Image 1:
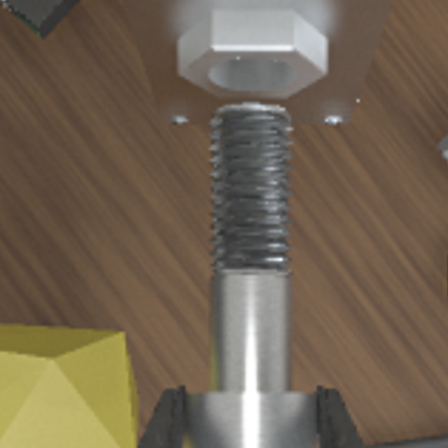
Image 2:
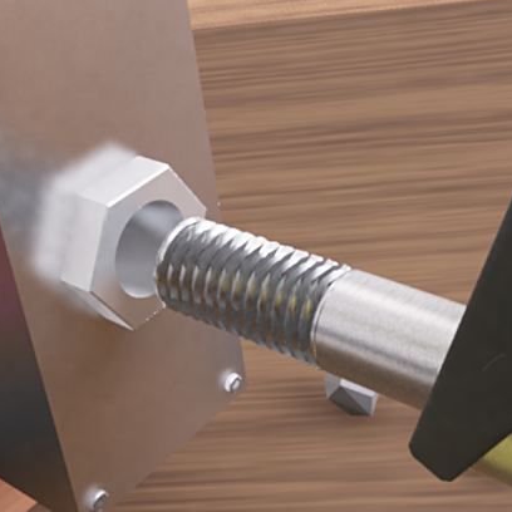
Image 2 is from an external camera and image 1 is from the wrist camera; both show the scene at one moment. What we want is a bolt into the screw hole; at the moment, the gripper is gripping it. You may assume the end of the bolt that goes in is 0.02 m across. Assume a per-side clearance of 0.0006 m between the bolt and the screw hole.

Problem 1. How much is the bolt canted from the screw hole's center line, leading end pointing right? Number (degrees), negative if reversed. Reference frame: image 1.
0
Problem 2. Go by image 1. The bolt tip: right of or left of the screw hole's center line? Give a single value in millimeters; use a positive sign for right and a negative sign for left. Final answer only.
-0.5
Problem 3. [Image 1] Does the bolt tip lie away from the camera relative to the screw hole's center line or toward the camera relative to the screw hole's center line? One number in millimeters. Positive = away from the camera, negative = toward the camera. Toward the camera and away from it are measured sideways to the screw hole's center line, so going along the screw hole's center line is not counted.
-0.1
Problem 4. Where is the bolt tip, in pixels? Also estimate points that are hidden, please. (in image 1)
[250, 115]
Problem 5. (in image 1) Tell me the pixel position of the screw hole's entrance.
[252, 75]
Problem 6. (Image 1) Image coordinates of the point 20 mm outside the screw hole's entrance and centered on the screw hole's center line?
[252, 157]
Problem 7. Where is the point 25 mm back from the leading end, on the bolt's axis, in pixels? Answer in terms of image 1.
[250, 218]
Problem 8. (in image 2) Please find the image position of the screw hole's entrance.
[151, 248]
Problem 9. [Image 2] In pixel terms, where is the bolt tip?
[185, 262]
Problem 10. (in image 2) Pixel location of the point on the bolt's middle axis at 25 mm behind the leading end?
[282, 298]
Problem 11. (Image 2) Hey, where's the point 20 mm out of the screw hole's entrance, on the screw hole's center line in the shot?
[224, 276]
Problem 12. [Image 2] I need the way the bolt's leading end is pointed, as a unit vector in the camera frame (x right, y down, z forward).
[-0.74, -0.24, 0.62]
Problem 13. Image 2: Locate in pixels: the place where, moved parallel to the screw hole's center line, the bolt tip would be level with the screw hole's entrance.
[149, 249]
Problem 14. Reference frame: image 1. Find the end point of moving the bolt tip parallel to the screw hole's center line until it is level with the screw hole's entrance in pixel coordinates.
[250, 75]
